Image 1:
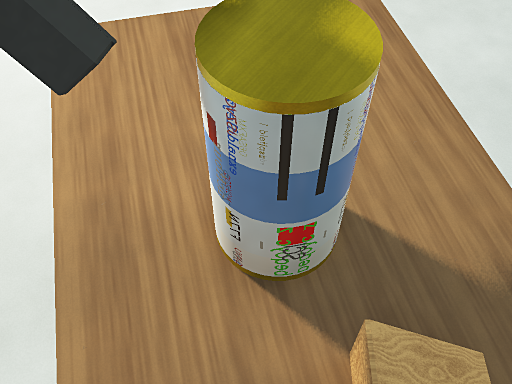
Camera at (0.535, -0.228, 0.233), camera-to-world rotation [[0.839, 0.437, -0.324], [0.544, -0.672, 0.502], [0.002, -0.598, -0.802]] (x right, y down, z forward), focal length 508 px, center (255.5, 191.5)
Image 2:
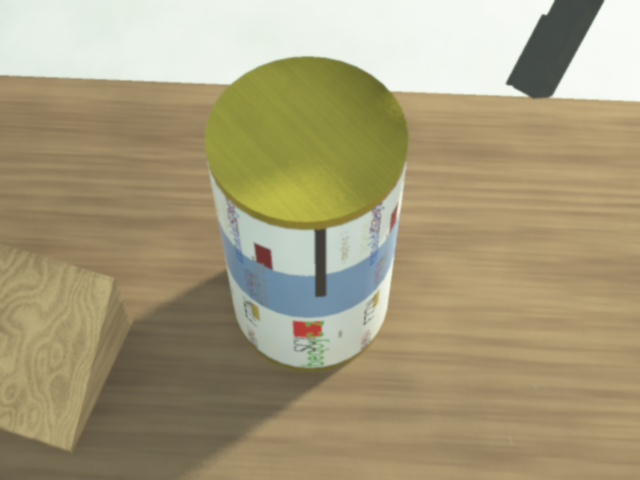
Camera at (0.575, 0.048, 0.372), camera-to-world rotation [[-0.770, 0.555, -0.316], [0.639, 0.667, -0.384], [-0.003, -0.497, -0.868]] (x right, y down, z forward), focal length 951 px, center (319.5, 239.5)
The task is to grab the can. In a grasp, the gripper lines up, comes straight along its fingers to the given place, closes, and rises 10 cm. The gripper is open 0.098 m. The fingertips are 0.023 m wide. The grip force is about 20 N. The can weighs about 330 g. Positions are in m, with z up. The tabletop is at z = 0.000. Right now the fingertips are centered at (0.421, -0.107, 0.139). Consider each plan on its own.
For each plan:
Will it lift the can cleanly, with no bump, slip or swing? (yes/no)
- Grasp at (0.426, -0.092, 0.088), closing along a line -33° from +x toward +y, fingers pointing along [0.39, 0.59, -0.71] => no
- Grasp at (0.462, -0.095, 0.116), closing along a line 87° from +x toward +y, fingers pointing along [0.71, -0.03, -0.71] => yes
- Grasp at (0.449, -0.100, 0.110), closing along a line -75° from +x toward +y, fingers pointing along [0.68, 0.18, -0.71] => yes
